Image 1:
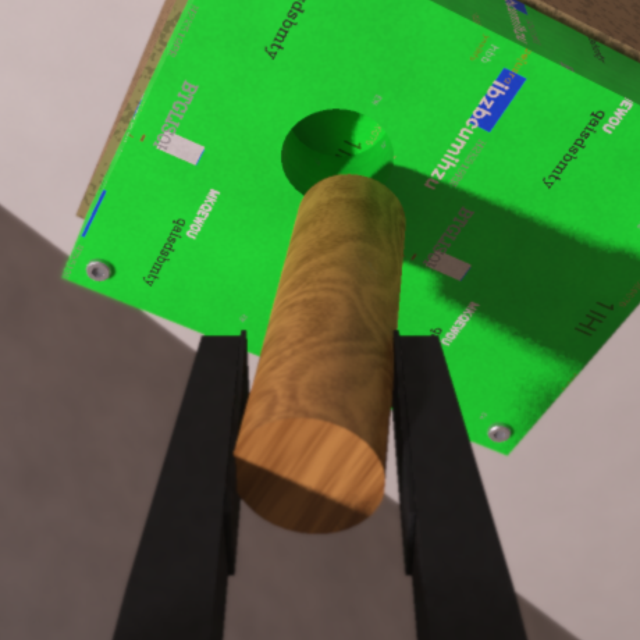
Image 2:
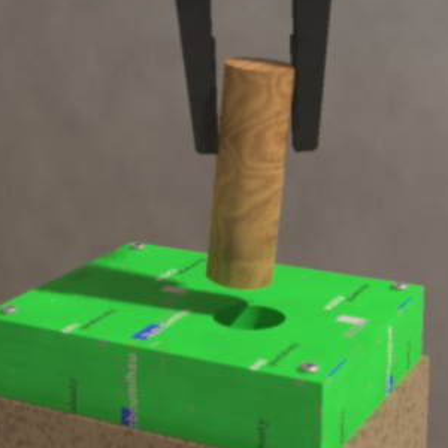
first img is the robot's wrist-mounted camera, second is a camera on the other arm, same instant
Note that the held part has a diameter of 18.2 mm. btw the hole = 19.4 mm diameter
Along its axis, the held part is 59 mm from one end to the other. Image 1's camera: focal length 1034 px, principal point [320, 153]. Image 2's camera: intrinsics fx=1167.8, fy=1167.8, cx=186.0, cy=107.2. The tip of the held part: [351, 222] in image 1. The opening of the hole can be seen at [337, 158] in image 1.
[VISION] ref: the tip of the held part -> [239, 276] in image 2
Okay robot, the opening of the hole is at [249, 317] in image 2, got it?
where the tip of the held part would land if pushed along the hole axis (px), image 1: [351, 192]
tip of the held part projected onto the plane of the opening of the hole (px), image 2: [238, 308]
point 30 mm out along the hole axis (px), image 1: [333, 264]
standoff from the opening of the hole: 9 mm

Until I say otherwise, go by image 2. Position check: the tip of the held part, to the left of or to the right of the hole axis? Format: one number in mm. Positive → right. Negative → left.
-3

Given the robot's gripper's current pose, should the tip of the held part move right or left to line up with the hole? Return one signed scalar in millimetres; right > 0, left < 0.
3

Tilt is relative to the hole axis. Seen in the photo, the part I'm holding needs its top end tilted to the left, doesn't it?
Yes

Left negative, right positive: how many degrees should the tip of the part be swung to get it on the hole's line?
5°
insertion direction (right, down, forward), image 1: [0.03, -0.51, 0.86]
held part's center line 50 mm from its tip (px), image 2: [256, 96]
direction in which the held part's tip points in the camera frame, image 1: [0.11, -0.45, 0.88]

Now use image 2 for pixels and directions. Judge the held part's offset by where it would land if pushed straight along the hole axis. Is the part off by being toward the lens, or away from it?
Away from the lens, 7 mm.

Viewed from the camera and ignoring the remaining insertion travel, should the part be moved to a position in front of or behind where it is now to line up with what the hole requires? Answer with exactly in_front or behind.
in_front

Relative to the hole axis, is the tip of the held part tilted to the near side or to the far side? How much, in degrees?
far side, 4°

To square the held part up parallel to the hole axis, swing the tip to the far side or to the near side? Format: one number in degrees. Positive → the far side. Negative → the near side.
-4
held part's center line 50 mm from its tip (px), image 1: [316, 427]

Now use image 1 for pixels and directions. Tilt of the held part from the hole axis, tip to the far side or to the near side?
far side
